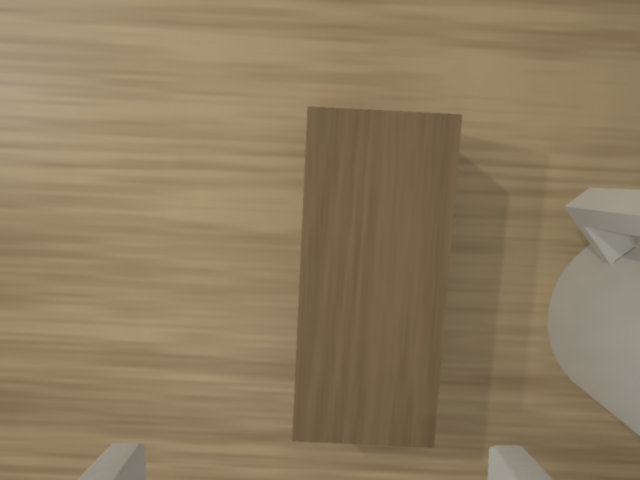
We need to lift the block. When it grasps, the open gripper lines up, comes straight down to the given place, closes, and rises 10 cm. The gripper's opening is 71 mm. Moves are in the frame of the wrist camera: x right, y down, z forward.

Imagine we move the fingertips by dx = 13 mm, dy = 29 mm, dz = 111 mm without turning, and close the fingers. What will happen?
It slips out as the fingers close.

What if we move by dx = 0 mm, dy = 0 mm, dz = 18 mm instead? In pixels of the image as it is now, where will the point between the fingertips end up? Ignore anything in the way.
(317, 433)
